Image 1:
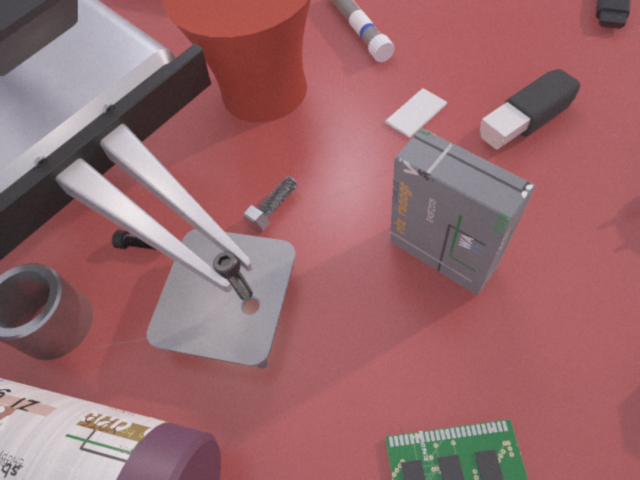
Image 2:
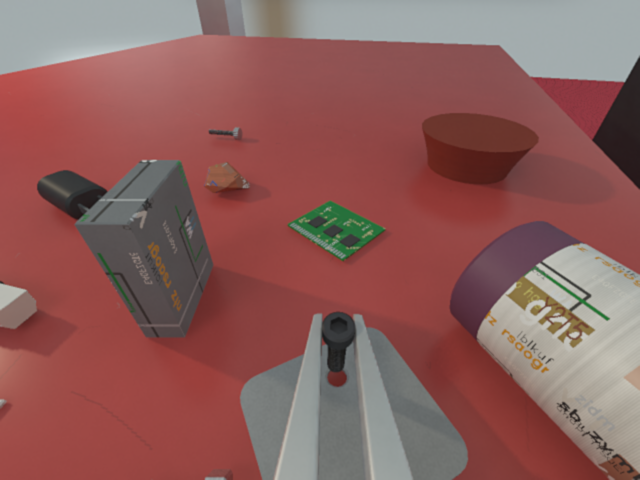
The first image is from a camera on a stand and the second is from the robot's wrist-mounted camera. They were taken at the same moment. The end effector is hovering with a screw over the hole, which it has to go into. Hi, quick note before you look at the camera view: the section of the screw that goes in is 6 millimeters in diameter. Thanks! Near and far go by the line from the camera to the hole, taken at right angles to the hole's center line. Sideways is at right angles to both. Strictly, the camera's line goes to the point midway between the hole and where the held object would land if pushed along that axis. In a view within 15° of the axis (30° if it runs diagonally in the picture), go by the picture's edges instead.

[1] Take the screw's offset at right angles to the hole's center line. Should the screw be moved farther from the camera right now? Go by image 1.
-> No
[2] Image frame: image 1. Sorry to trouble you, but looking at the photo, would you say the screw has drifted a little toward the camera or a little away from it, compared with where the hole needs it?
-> away
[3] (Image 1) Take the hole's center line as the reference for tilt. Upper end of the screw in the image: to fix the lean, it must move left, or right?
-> right
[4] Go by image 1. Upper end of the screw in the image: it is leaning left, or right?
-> left
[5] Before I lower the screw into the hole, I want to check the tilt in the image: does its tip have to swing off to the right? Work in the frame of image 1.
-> No
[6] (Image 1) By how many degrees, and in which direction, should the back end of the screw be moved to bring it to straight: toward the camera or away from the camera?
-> 7°, toward the camera
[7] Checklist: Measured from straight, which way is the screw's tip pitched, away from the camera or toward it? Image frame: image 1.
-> The tip is pitched 7° toward the camera.
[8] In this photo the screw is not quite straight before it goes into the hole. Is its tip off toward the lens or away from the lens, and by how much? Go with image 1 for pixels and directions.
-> Toward the lens, 7°
